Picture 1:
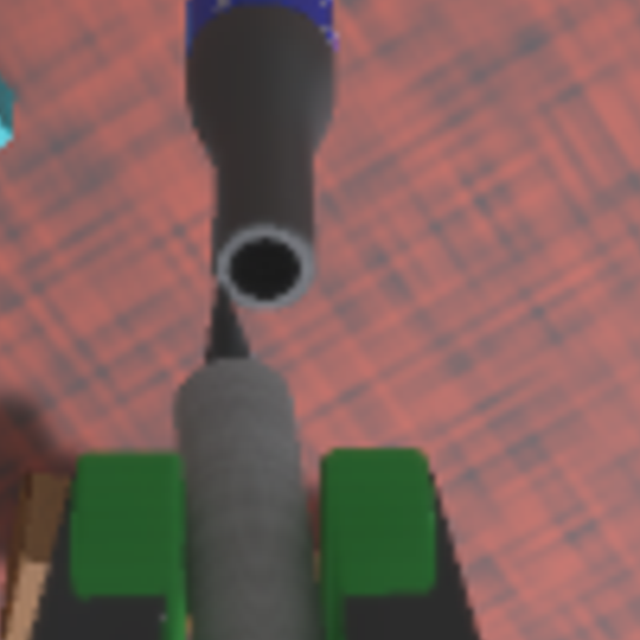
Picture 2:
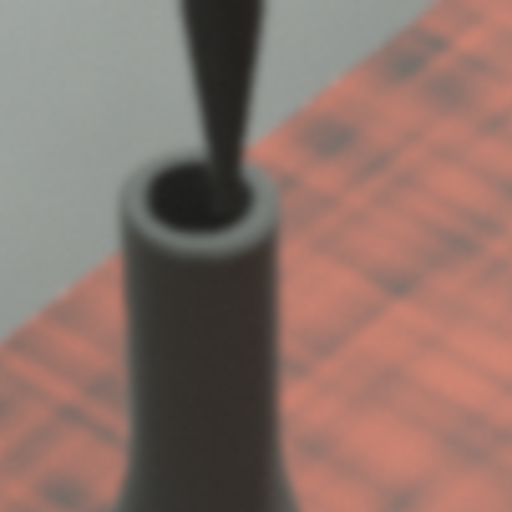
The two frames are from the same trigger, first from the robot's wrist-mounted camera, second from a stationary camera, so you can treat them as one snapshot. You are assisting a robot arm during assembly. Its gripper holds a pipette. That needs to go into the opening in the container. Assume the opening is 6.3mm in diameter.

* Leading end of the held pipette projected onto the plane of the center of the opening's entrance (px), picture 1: [221, 275]
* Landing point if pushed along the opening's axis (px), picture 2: [227, 240]
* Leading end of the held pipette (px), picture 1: [221, 289]
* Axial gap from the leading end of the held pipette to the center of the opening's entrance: 2 mm
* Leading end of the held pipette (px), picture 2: [226, 208]
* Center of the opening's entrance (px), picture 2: [199, 197]
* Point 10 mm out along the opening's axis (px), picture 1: [266, 331]
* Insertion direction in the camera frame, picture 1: [-0.01, -0.53, 0.85]
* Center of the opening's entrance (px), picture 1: [264, 269]
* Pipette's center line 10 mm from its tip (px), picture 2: [223, 59]

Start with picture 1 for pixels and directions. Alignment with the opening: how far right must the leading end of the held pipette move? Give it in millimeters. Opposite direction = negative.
4

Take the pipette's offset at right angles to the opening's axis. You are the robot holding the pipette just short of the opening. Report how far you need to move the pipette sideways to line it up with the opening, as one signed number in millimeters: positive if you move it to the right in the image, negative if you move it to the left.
+4 mm
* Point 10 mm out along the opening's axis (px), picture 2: [195, 57]

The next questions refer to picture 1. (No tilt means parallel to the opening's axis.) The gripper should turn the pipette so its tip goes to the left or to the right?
So the tip goes to the right.

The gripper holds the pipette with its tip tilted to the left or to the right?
The tip is tilted to the left.
